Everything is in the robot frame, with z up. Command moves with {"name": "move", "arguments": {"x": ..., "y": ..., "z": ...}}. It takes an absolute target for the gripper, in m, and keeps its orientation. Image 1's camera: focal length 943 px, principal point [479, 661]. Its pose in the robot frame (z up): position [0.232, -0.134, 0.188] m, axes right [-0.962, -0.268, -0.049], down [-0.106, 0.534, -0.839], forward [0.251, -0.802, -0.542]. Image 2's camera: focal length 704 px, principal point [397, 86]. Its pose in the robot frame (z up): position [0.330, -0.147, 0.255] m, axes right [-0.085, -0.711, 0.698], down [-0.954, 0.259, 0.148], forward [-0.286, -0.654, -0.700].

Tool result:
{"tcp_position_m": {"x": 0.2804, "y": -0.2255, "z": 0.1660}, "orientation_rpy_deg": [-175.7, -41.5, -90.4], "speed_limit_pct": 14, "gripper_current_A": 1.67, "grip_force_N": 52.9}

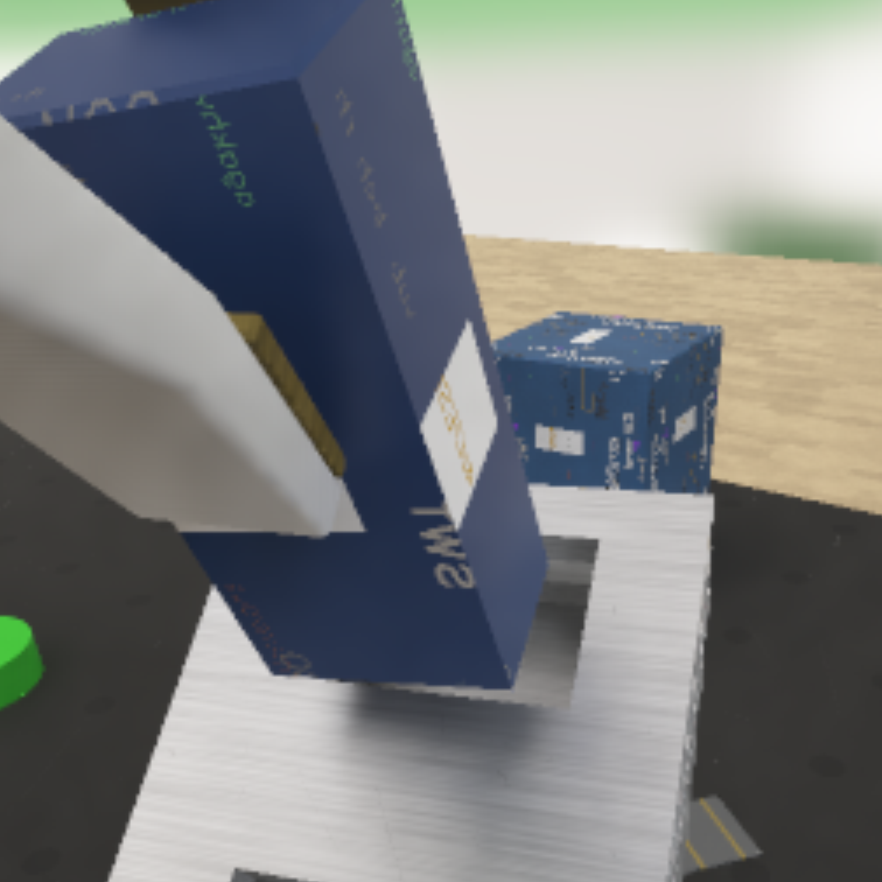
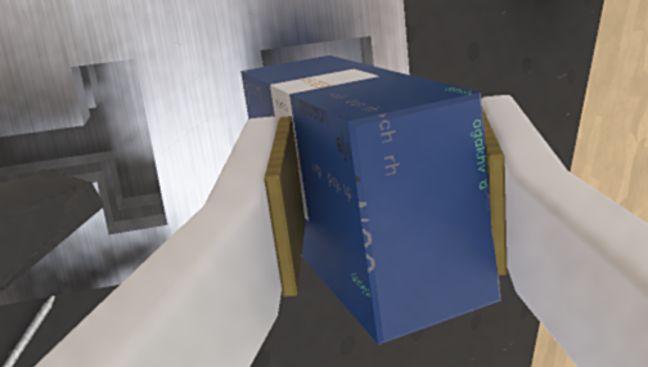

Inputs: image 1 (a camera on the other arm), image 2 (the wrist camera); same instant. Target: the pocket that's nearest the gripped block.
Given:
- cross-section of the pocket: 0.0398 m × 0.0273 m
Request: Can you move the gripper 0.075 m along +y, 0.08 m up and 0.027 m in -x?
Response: {"name": "move", "arguments": {"x": 0.2534, "y": -0.1505, "z": 0.2460}}

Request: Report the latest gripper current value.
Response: 1.67 A

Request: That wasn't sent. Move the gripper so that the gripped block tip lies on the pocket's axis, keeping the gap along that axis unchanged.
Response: {"name": "move", "arguments": {"x": 0.2790, "y": -0.2323, "z": 0.1704}}
